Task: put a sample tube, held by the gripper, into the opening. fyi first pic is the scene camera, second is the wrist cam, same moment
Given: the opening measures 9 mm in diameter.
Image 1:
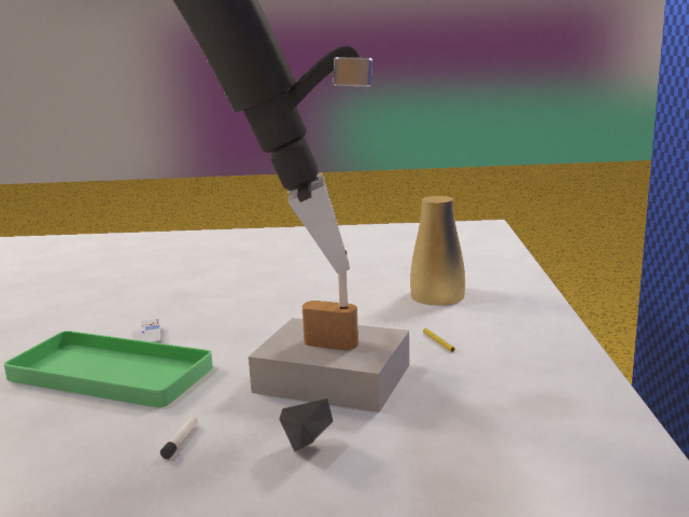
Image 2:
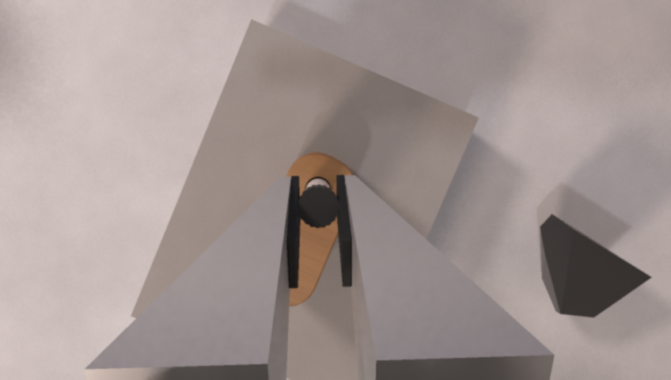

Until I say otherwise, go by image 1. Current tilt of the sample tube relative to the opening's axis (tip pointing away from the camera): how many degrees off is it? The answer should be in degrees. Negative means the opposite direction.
0
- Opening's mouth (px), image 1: (344, 307)
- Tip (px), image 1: (343, 305)
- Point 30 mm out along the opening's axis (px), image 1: (342, 277)
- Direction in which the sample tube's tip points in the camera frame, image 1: [0.04, 0.95, 0.30]
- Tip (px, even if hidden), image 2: (318, 191)
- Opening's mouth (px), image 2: (318, 189)
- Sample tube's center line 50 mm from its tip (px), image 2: (318, 206)
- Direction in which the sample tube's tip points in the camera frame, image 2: [-0.03, -0.07, 1.00]
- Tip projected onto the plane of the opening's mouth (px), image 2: (318, 190)
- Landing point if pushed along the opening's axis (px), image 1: (343, 307)
